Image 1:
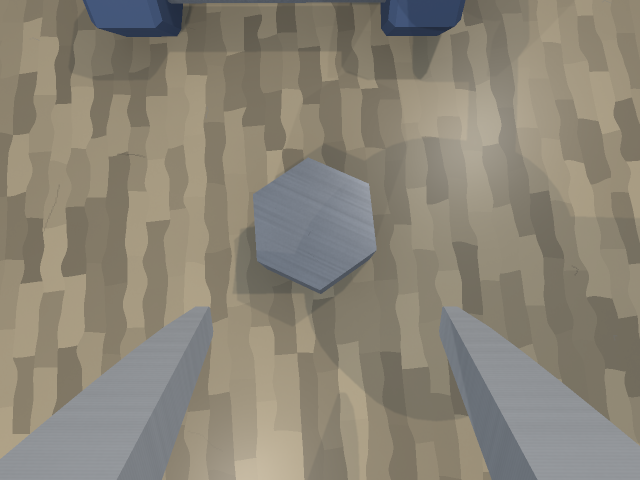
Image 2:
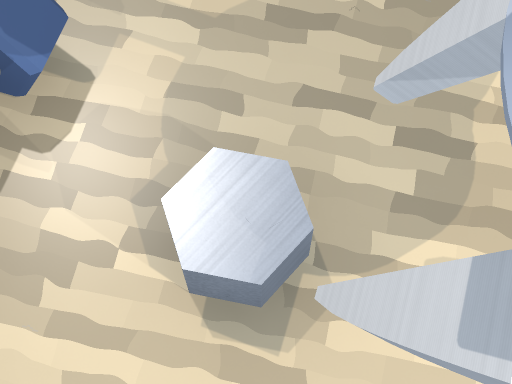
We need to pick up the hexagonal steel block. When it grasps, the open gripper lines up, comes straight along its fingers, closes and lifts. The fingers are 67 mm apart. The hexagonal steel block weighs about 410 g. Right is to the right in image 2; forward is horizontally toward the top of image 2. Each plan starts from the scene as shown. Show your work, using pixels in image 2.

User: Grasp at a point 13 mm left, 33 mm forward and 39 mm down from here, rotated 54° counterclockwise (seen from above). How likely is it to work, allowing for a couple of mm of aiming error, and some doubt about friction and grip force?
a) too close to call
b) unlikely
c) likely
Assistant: Open fingertips: [249, 87] and [364, 218]
Their height above the table: 23 mm
Way in: clear.
Between the pads: nothing. They close 9 mm short of it.
Answer: b

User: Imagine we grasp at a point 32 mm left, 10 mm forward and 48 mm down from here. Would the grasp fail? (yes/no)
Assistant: Open fingertips: [223, 306] and [278, 140]
Their height above the table: 15 mm
Way in: clear.
The fingers overlap it by 20 mm from their tips.
Width at the pads: 47 mm
Once gripped, the pads press on it head-on.
Weight: about 410 g
Center of mass: [237, 228]
The pads can hold that.
Answer: no

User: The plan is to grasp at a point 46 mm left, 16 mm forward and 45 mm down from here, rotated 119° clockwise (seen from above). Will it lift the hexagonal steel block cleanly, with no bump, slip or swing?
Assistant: Open fingertips: [152, 141] and [279, 263]
Their height above the table: 17 mm
Way in: a finger hits the hexagonal steel block at [254, 278].
Answer: No

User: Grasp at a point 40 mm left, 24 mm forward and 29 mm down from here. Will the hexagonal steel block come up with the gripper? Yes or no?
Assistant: Open fingertips: [198, 247] and [257, 80]
Their height above the table: 33 mm
Way in: clear.
Between the pads: nothing. They close 3 mm short of it.
Answer: No

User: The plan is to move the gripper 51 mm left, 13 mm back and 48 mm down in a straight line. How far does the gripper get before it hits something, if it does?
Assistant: Path of the gripper's tip: [357, 189] to [198, 280]
Height above the table: 62 mm to 14 mm
After 49 mm, a finger hits the hexagonal steel block at [280, 172].
Answer: About 49 mm
